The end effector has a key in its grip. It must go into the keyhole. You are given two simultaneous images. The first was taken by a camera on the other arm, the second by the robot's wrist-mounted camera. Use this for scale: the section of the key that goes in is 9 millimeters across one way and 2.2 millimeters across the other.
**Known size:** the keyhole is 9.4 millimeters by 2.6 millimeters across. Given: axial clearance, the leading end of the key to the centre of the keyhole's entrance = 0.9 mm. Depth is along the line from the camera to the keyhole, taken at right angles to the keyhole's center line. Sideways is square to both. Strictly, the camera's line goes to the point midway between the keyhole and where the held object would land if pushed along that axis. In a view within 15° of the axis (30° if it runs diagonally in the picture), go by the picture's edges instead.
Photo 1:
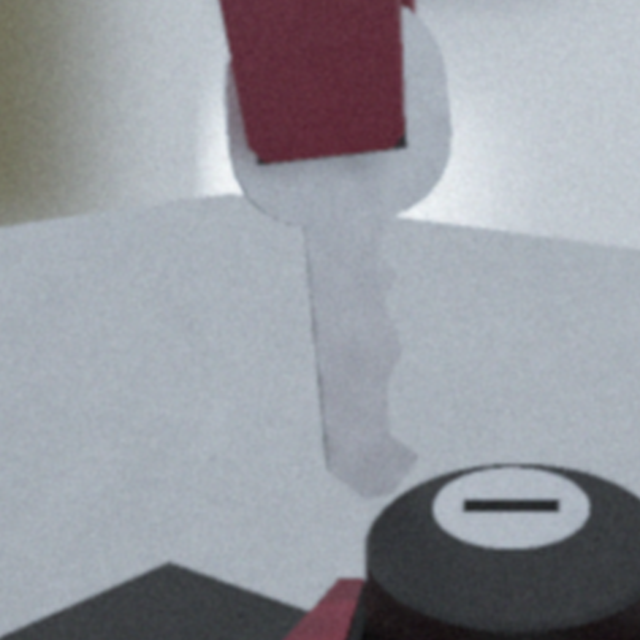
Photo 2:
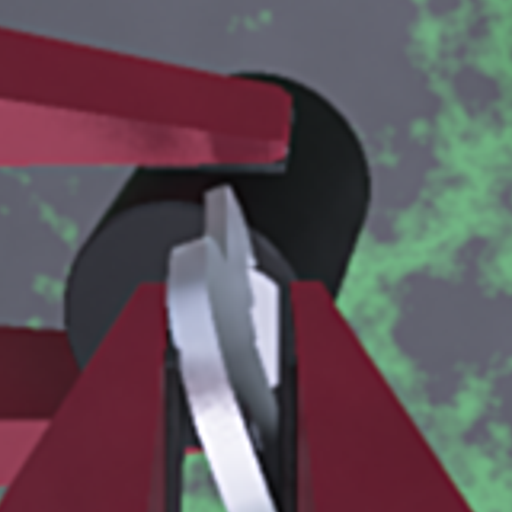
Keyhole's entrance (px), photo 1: [511, 506]
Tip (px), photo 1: [376, 494]
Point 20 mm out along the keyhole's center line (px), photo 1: [511, 307]
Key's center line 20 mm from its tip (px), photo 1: [356, 285]
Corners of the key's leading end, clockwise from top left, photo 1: [360, 494], [387, 489], [393, 494], [365, 499]
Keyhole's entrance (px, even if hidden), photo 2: [230, 328]
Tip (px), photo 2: [231, 218]
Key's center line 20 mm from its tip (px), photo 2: [231, 300]
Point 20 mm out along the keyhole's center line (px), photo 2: [177, 444]
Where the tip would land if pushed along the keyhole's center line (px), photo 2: [233, 214]
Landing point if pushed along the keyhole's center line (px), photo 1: [377, 503]

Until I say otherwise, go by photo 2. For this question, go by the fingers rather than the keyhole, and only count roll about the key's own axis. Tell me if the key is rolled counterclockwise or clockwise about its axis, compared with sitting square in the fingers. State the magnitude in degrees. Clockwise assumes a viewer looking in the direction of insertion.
19 degrees counterclockwise

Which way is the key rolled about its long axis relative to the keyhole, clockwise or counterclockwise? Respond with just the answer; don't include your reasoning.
Counterclockwise

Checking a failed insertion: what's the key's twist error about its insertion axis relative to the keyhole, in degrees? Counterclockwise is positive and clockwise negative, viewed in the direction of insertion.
19°

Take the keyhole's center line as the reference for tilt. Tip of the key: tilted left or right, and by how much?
Left by 10°

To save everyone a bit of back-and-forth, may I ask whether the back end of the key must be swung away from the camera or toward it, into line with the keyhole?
Away

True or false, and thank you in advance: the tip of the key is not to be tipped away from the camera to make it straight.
True

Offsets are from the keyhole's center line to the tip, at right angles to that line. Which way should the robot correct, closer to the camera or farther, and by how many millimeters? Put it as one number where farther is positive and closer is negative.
+12.0 mm

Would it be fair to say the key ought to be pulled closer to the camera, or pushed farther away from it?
pushed

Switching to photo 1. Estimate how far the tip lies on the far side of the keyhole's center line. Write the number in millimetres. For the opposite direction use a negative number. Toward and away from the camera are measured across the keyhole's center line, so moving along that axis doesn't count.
1.4
